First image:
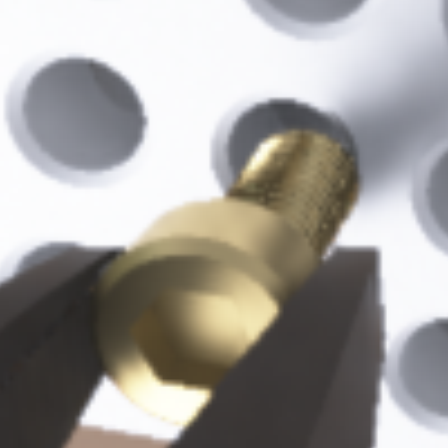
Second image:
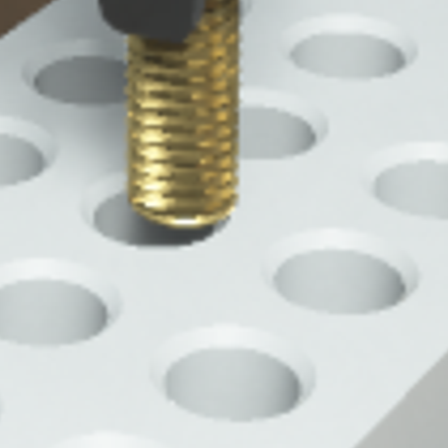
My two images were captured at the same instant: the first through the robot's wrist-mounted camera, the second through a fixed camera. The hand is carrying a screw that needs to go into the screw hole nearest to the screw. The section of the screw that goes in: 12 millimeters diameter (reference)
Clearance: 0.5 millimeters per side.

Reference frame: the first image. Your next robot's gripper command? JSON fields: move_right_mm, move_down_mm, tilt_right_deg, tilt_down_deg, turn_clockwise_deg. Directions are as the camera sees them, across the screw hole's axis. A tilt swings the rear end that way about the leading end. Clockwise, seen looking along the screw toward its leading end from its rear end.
{"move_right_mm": -2.3, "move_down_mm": -2.2, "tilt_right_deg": 0, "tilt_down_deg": 0, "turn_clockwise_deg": 0}
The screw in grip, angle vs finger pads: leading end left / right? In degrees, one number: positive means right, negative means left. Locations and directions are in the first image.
0.0
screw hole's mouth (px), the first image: (284, 160)
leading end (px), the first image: (307, 180)
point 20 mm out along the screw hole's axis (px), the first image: (229, 232)
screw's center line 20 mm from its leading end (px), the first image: (255, 253)
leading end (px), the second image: (181, 200)
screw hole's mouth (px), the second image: (154, 207)
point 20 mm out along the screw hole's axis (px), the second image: (156, 39)
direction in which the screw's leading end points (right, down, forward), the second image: [0.05, 0.92, 0.39]
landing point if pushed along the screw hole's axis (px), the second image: (181, 201)
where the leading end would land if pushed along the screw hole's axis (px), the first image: (308, 179)
